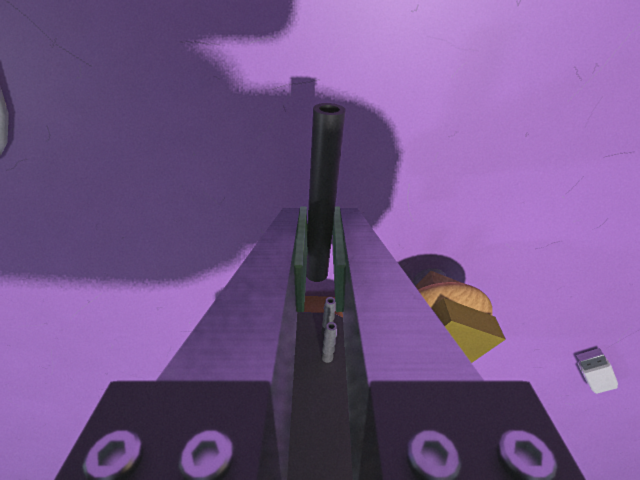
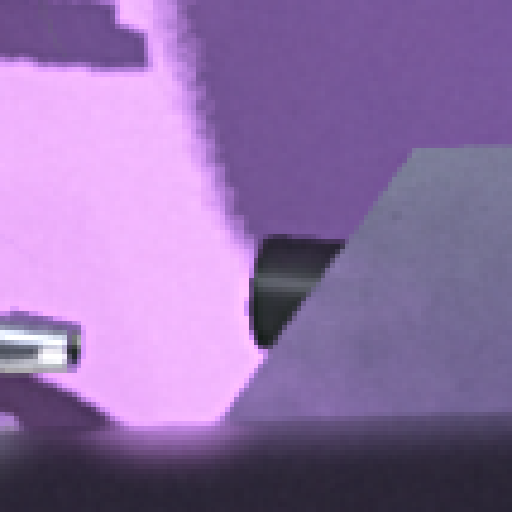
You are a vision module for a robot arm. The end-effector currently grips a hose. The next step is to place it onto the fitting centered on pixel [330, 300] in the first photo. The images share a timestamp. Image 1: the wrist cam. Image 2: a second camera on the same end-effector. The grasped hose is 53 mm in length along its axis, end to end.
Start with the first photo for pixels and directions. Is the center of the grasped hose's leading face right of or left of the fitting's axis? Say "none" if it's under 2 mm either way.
Left
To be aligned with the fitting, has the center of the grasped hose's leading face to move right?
Yes
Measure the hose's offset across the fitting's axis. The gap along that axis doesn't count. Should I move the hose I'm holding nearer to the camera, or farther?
I should move it farther.
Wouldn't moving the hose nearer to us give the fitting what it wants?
No
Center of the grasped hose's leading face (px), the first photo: [316, 274]
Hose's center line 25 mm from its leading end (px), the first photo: [321, 210]
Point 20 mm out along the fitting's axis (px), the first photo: [335, 258]
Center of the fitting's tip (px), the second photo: [74, 347]
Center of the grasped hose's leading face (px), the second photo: [263, 292]
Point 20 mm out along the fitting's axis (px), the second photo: [381, 378]
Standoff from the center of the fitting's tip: 12.9 mm
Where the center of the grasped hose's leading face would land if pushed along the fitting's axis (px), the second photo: [61, 273]
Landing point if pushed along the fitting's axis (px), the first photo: [314, 300]
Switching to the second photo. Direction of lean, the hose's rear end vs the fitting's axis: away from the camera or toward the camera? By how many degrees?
0°
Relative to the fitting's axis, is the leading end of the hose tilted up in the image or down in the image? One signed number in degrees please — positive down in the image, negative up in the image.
0
